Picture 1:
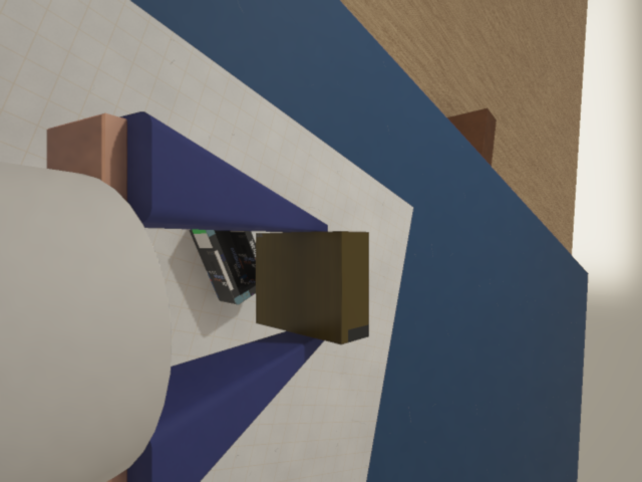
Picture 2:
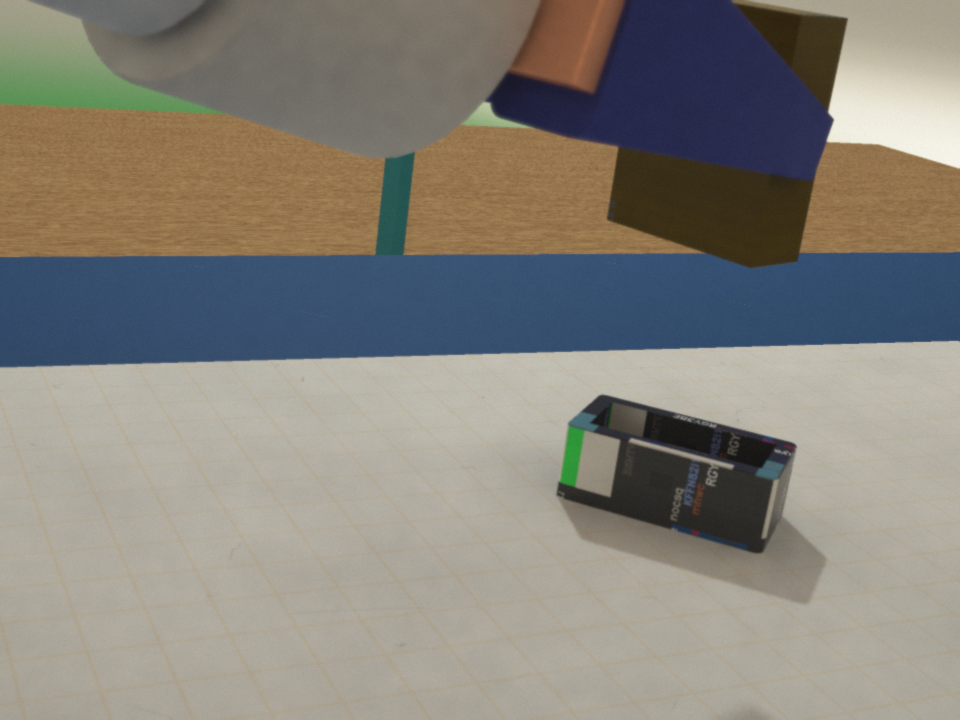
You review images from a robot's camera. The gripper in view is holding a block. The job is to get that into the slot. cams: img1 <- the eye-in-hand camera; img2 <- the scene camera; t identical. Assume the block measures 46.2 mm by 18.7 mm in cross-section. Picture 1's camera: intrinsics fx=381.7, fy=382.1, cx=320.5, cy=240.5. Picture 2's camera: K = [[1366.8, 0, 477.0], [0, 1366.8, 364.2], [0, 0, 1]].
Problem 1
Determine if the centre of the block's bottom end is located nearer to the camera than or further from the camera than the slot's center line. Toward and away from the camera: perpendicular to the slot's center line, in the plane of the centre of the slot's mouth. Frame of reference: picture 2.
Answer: Nearer
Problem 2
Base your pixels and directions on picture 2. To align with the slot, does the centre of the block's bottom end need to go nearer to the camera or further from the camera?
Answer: Further
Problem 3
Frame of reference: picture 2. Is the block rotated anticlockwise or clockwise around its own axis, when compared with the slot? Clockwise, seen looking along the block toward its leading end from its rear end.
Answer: Clockwise
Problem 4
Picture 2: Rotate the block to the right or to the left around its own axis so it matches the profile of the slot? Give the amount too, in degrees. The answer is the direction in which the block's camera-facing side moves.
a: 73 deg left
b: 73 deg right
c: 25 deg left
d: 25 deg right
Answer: d
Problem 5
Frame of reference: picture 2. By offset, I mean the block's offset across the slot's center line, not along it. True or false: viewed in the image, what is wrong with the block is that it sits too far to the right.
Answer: False
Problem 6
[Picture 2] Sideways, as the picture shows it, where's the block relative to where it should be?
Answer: Too far left
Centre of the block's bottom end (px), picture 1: (270, 276)
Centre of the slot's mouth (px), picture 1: (239, 256)
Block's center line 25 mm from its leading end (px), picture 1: (302, 280)
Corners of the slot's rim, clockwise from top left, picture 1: (213, 229), (239, 217), (263, 280), (240, 295)
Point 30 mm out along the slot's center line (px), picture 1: (267, 257)
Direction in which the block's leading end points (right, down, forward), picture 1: [-0.72, 0.00, 0.70]
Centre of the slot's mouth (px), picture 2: (683, 433)
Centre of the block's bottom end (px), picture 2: (699, 240)
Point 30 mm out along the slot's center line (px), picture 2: (702, 331)
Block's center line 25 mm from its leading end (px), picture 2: (717, 141)
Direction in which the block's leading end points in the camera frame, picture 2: [-0.13, 0.94, 0.32]
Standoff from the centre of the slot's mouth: 59.3 mm
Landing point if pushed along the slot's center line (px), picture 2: (659, 458)
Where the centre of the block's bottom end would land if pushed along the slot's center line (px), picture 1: (212, 270)
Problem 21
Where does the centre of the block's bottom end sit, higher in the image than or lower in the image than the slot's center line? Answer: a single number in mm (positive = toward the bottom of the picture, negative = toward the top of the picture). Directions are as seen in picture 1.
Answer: 10.8
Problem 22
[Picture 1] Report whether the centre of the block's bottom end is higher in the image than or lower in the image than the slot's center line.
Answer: Lower
